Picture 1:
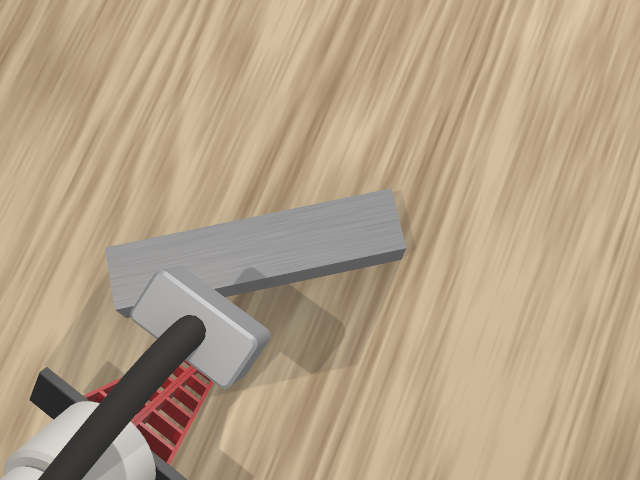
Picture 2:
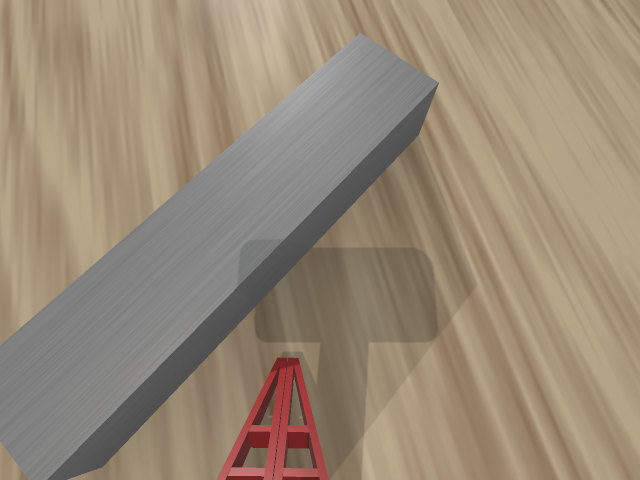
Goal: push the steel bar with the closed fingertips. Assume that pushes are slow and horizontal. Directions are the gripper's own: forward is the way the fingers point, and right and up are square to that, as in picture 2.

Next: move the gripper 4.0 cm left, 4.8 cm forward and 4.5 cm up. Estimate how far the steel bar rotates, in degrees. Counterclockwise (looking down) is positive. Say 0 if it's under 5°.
-29

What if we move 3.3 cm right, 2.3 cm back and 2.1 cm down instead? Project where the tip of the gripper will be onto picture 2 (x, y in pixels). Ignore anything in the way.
(396, 476)

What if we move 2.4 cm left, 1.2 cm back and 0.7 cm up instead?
(198, 374)
